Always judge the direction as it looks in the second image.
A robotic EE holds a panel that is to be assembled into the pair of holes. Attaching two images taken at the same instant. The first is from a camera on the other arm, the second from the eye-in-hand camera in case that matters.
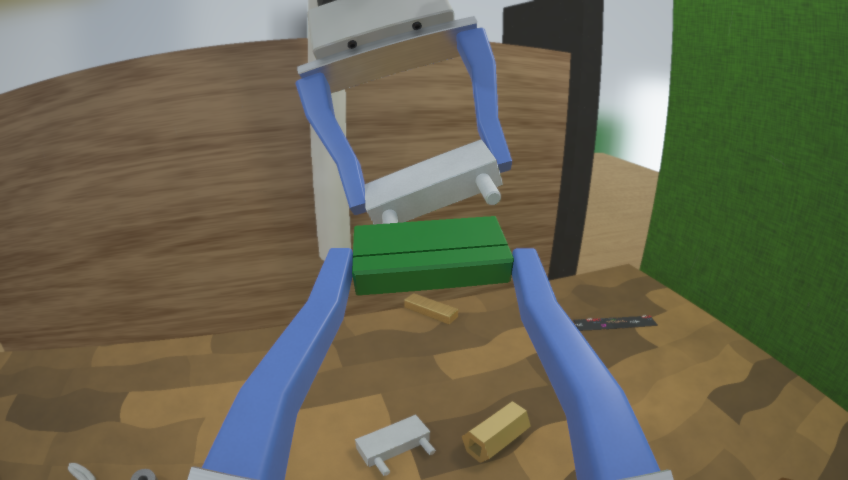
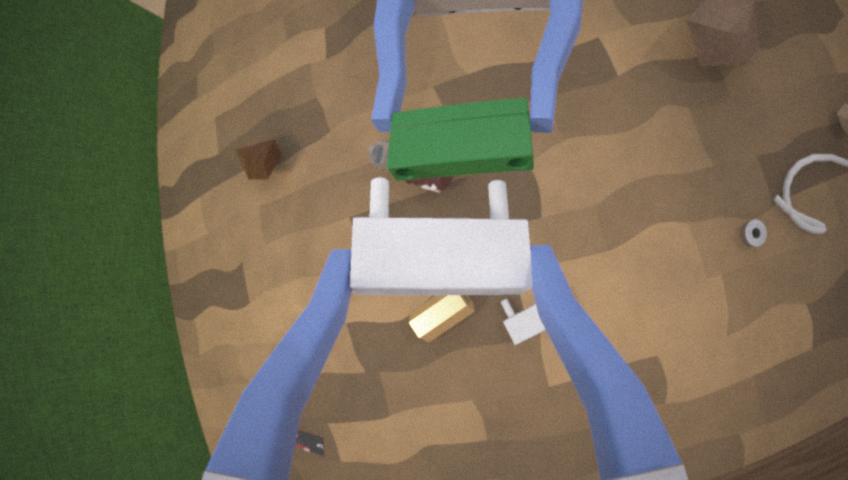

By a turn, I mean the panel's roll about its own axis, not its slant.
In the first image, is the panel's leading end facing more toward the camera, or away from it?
Toward
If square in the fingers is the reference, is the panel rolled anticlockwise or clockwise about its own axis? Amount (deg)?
6° clockwise
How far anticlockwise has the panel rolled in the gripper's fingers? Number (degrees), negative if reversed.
-6
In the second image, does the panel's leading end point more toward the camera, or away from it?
Away
